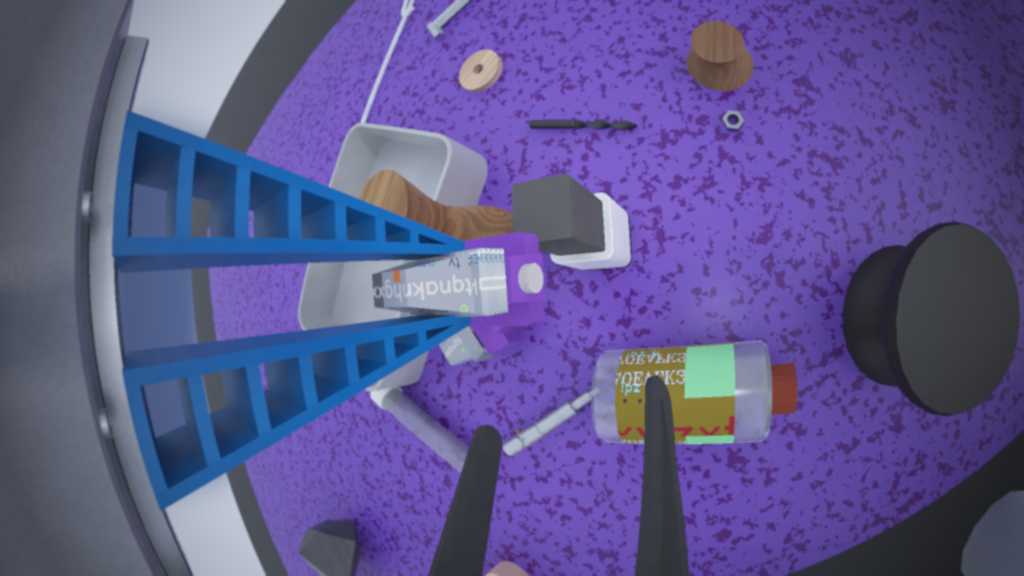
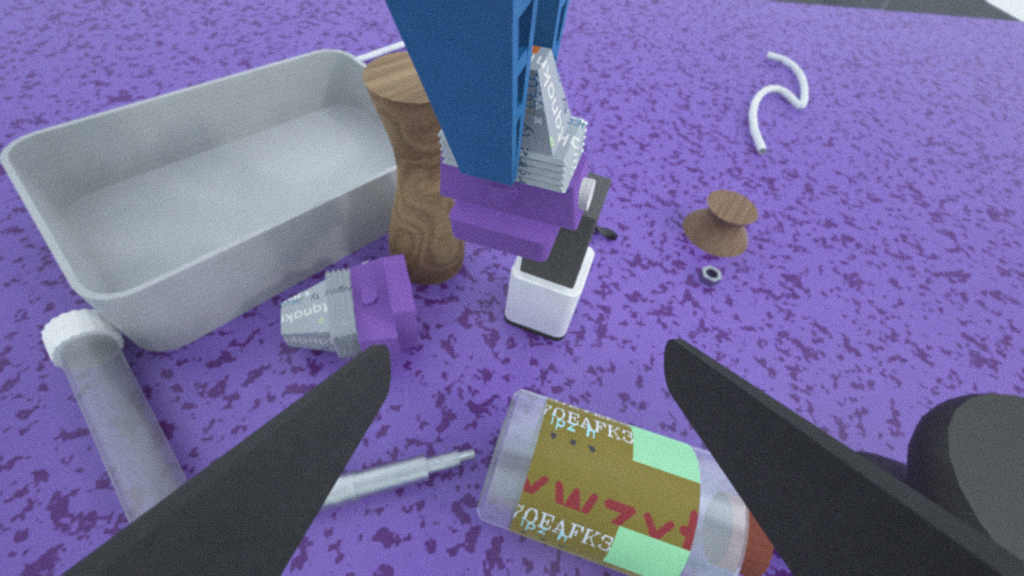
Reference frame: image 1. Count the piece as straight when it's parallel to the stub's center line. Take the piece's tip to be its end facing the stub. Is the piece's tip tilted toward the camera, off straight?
Yes.
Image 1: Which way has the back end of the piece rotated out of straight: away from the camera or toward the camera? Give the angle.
Away from the camera, 3°
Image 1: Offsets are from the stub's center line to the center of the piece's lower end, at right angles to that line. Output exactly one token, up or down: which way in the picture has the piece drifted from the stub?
down
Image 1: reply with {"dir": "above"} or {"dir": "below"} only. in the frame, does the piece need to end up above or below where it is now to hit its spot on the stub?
{"dir": "above"}
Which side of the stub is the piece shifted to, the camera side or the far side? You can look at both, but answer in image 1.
The far side, 4.2 mm.
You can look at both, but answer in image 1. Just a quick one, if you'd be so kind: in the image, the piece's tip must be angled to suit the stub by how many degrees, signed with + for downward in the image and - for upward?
+7°
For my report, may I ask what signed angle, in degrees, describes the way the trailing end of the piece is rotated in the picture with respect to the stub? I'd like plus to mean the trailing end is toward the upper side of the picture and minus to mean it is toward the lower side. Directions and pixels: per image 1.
-7°
